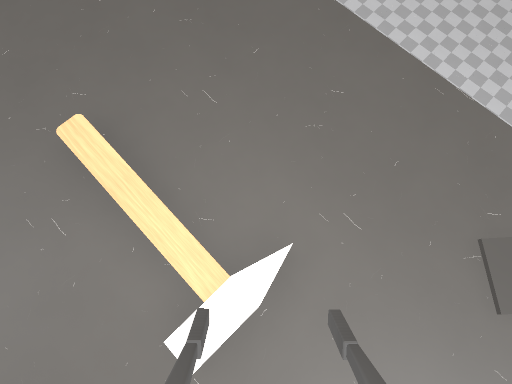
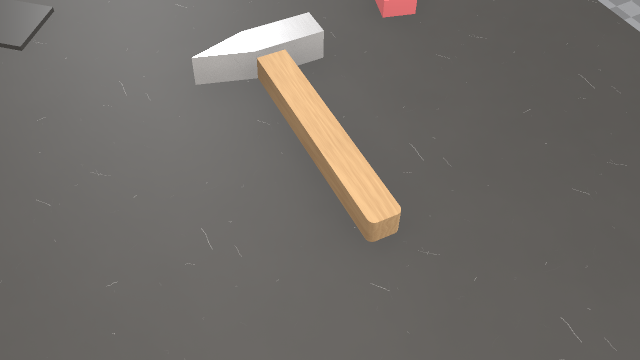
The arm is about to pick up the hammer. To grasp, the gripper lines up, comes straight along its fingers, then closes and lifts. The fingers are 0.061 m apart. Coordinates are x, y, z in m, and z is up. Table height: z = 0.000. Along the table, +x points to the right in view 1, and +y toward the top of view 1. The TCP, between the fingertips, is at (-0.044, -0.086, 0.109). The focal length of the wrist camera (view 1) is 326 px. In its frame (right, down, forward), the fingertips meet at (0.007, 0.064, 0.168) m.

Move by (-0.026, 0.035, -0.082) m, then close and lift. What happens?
A finger hits the hammer on the way in.

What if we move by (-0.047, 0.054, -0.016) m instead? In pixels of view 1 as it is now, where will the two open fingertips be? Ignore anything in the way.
(138, 219) and (239, 221)

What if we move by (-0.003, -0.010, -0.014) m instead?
(205, 334) and (317, 334)

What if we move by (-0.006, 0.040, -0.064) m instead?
(213, 252) and (296, 253)

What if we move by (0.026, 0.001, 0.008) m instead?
(260, 315) and (383, 316)

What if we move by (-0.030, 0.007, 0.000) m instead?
(152, 302) and (270, 303)

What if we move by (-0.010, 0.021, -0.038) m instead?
(201, 277) and (296, 278)

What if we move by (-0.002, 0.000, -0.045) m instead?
(215, 311) and (309, 311)

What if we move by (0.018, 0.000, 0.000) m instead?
(243, 316) and (361, 317)
